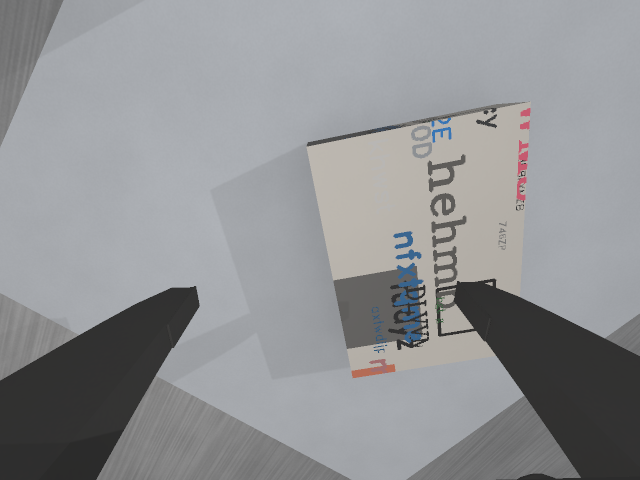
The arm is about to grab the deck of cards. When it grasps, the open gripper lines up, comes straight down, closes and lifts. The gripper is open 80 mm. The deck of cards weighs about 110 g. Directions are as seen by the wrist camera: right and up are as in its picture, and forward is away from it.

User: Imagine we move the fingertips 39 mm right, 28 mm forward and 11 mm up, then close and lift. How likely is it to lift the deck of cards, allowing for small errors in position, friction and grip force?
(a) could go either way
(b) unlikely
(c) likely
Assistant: a
